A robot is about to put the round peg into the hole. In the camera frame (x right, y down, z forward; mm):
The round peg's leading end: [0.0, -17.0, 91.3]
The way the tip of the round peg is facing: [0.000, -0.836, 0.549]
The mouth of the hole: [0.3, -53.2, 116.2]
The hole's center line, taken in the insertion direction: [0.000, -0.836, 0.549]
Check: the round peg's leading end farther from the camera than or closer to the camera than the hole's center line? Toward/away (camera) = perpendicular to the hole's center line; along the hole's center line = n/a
Closer
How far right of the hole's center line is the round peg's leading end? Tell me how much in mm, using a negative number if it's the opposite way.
0
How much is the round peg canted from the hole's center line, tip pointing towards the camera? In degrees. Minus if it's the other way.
0
